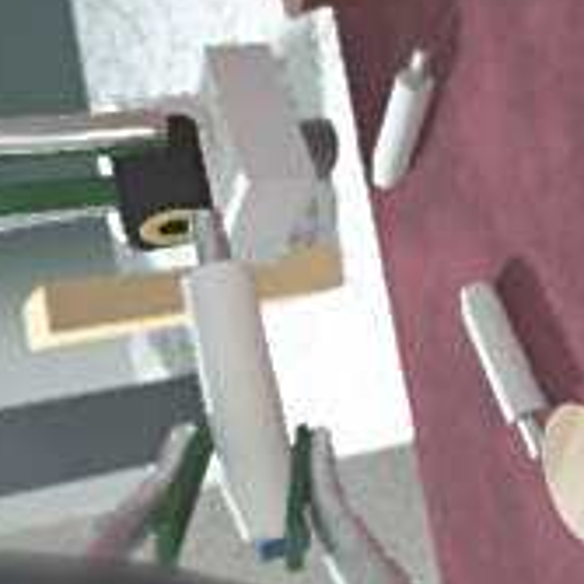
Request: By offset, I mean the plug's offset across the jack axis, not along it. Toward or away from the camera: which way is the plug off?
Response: Toward the camera
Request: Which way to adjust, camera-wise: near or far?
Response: Far.
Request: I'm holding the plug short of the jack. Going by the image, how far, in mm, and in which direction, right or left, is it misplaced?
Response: 4.8 mm, right
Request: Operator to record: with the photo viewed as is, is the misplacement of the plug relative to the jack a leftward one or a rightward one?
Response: Rightward
